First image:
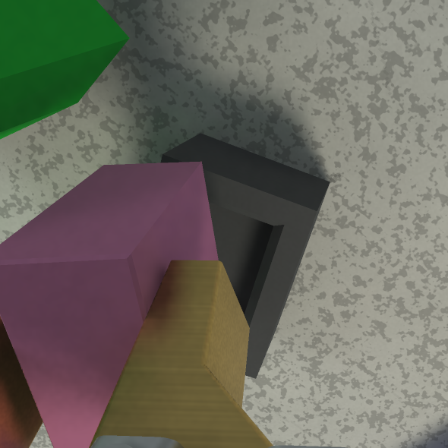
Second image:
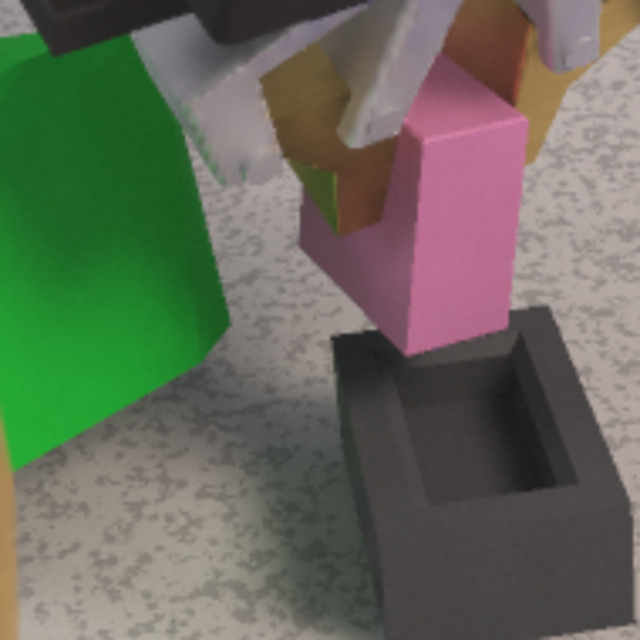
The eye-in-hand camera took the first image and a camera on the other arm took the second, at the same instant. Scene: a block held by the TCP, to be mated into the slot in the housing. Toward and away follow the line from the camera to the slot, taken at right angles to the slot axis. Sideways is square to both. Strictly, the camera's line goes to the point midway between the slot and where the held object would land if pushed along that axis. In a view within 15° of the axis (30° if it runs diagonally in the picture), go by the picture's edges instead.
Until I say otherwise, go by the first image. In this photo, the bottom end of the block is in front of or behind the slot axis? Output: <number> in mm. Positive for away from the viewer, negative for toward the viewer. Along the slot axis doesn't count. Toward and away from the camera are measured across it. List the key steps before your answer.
The first image: leading end at x=170, y=239, slot at x=213, y=276
The second image: leading end at x=399, y=288, slot at x=470, y=413
Let g be the gap along the axis, d the offset away from the first image's camera, and s the offset to the right in the first image
s ≈ -9.8 mm
In the first image it looks -1.2 mm out along the axis: 0.58 g + 0.81 d + 0.07 s = -1.2
In the second image it looks 15.6 mm out along the axis: 0.8 g - 0.58 d - 0.13 s = 15.6
Solving: g = 11.5 mm, d = -8.9 mm
So: -8.9
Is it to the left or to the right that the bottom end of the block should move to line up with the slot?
right
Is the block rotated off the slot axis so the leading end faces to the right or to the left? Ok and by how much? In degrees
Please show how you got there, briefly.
Leading end at x=170, y=239
20 mm back along its center line: x=121, y=314
If it were straight, that would be at x=99, y=306
The difference has a component of 21.9 px to the right
At about 8.35 px/mm, that's 21.9 / 8.35 = 2.6 mm
Its back end leans asin(2.6 / 20) = 7° that way, so its leading end points to the left
So: 7 deg left
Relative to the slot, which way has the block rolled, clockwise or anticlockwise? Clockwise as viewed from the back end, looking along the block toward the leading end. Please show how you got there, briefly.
Across its leading end, its midline runs from x=124, y=242 to x=215, y=237
Matched to the slot, that would run from x=124, y=227 to x=214, y=251
So it's rolled about 22° anticlockwise
So: anticlockwise
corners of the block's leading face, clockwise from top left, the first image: x=104, y=164, x=202, y=160, x=226, y=304, x=142, y=309
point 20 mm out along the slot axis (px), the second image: x=460, y=274
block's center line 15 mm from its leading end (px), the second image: x=407, y=183
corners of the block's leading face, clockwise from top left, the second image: x=298, y=249, x=394, y=226, x=507, y=330, x=405, y=358
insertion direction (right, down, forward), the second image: [0.10, 0.91, 0.41]
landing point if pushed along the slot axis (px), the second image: x=406, y=365
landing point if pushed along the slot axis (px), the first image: x=197, y=213
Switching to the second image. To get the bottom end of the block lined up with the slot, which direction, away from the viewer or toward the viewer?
toward
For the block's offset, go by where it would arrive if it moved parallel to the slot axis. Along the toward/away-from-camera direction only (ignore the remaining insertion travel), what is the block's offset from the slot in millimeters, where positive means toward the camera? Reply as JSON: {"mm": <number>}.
{"mm": -10.9}
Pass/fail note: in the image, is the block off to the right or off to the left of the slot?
Off to the left
